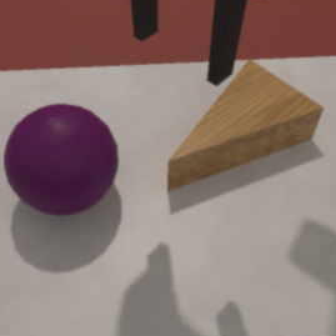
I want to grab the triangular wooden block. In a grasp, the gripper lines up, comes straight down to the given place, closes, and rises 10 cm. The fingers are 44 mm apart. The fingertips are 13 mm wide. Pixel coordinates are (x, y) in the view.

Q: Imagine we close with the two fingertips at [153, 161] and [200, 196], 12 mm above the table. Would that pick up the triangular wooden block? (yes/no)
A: yes
